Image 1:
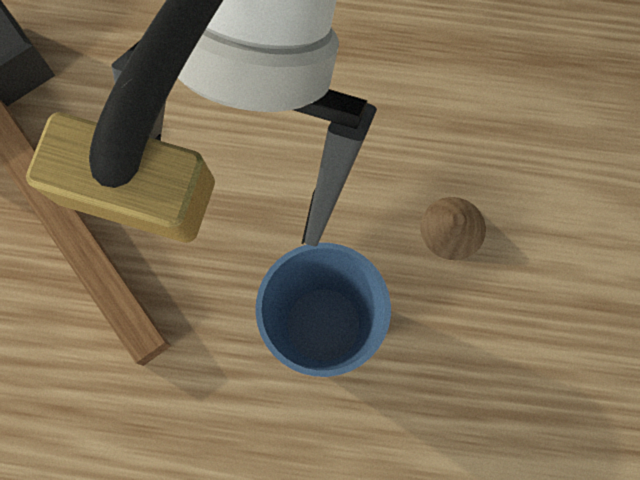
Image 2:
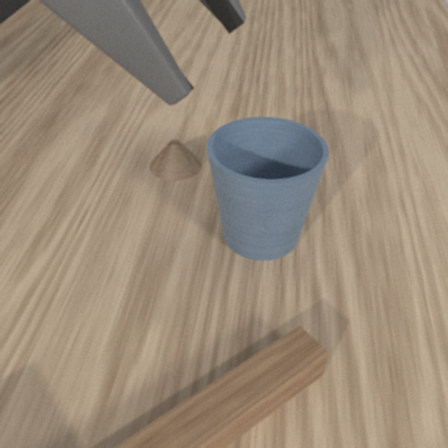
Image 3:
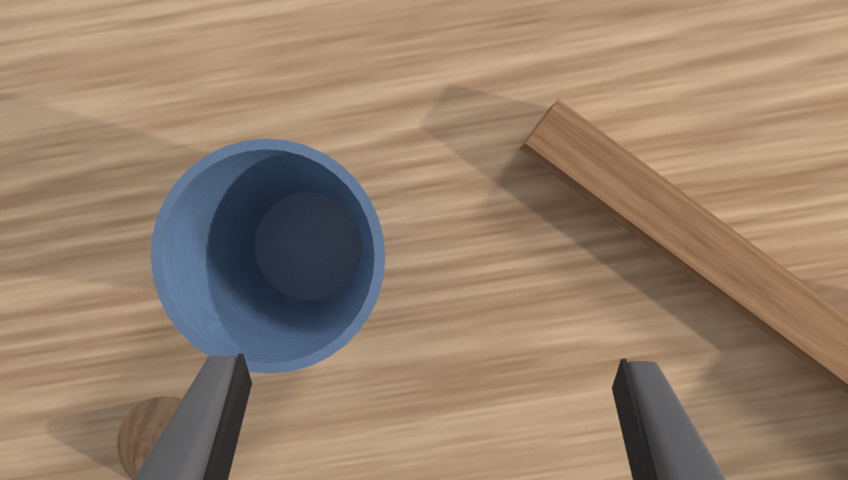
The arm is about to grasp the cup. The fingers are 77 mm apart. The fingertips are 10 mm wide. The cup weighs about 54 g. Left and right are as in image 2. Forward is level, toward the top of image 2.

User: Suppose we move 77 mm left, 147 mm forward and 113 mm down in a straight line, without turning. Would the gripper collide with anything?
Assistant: No.
